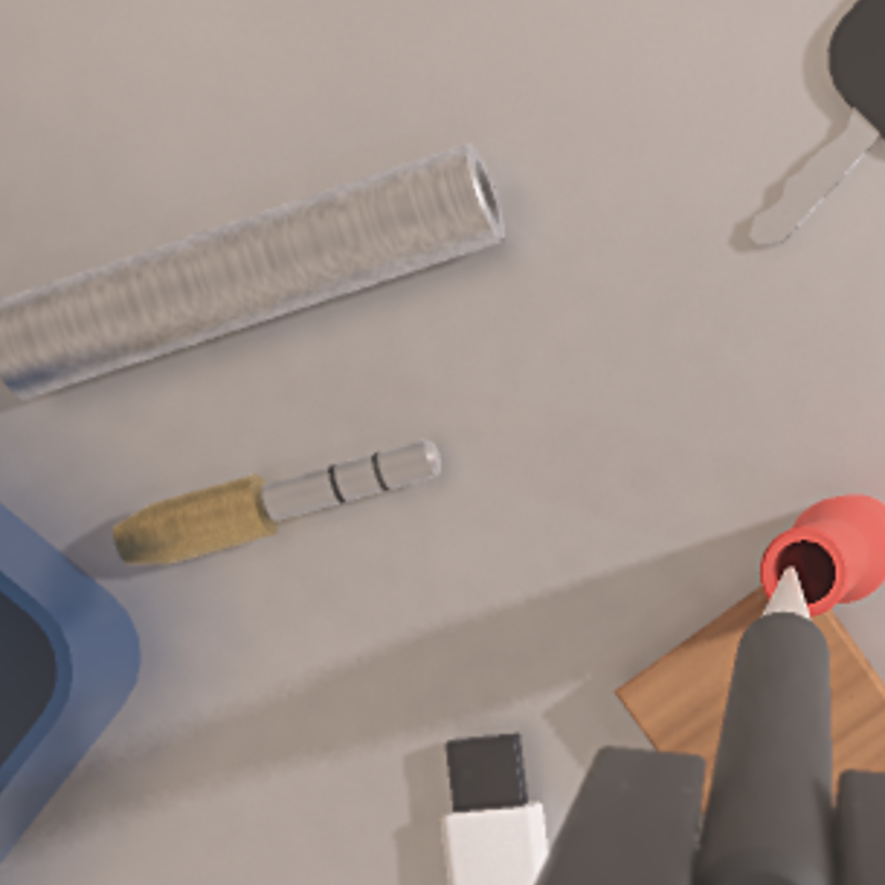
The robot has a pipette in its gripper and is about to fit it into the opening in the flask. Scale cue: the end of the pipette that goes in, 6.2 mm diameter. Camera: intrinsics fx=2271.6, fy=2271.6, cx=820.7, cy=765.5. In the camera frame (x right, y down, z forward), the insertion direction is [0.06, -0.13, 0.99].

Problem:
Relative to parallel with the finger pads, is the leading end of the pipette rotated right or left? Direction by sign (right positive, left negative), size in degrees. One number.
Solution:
0.7

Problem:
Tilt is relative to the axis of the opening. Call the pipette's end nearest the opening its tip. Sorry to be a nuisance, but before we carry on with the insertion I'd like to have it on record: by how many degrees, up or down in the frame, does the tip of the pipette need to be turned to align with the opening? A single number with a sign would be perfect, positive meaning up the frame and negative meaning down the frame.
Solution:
-5.7°

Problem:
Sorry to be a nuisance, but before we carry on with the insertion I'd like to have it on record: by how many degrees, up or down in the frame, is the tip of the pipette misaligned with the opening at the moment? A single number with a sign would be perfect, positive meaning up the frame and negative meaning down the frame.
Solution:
+5.7°

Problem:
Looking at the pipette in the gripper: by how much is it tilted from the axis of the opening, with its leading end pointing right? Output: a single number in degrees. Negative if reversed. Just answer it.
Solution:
-3.5

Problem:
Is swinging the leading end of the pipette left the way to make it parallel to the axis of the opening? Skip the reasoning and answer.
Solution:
No
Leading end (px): (790, 573)
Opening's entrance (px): (804, 572)
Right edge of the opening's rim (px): (836, 572)
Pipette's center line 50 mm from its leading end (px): (783, 657)
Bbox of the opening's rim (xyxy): [772, 540, 836, 604]
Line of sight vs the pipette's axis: 8.1°
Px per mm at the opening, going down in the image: 9.0
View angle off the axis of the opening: 4.6°

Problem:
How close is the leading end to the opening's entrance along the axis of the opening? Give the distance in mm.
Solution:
Unclear when looking along the axis: probably 0 to 25 mm. A look from the side would settle it.
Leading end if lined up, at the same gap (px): (795, 577)
